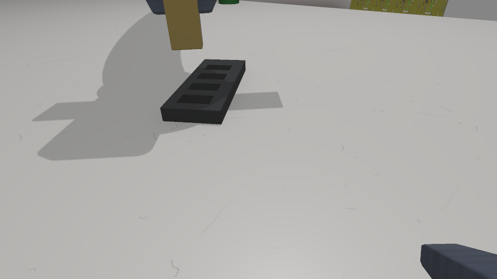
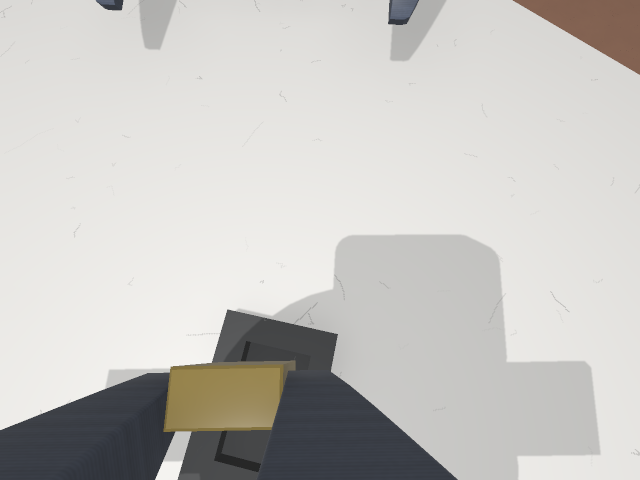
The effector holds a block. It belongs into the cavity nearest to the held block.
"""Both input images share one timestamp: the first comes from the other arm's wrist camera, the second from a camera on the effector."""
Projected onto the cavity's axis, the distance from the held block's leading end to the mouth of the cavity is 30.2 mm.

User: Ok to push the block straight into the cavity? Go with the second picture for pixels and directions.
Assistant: Not yet. Twist the block 13 degrees clockwise, as seen from its back end. Then push it straight in.
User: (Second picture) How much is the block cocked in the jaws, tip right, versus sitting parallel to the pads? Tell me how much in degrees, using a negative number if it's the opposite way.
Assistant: -1
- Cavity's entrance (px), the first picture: [195, 99]
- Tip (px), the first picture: [187, 47]
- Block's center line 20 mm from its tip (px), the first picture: [182, 8]
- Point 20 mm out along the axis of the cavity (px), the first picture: [191, 66]
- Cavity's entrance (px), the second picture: [273, 369]
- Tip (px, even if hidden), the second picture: [257, 382]
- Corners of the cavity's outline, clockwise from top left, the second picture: [246, 340], [310, 355], [301, 399], [234, 383]
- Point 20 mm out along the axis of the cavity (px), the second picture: [261, 373]
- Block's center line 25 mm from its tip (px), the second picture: [228, 395]
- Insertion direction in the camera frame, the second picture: [0.02, 0.32, 0.95]
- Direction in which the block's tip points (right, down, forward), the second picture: [0.01, 0.32, 0.95]
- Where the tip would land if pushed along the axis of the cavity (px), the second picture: [275, 373]
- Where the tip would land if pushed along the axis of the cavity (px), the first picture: [194, 98]
